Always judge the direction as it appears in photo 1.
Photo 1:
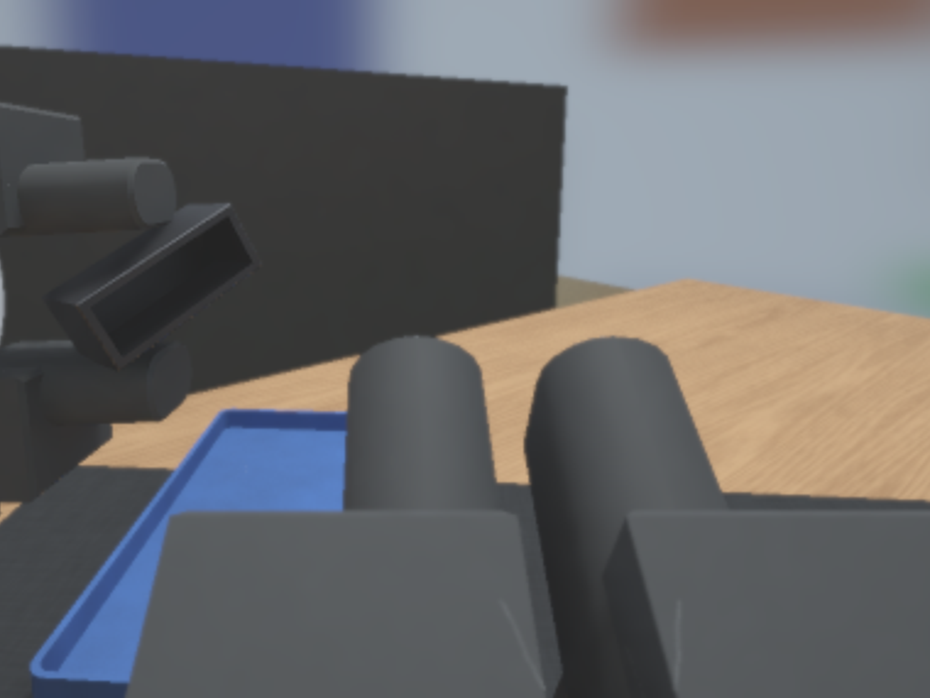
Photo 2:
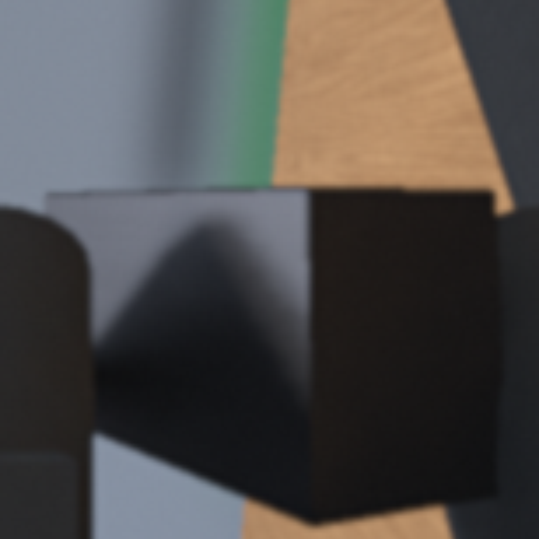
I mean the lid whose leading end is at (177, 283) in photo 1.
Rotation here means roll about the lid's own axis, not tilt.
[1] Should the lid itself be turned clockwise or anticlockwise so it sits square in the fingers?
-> Clockwise
